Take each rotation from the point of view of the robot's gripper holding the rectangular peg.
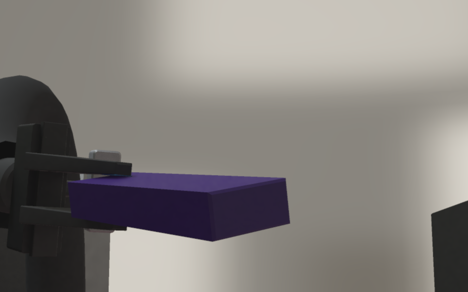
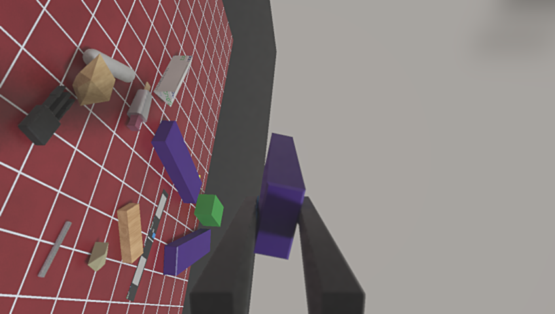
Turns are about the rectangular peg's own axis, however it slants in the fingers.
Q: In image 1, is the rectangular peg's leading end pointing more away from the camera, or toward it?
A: Toward

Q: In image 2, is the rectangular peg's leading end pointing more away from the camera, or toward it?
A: Away

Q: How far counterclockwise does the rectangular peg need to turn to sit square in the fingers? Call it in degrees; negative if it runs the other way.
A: 12
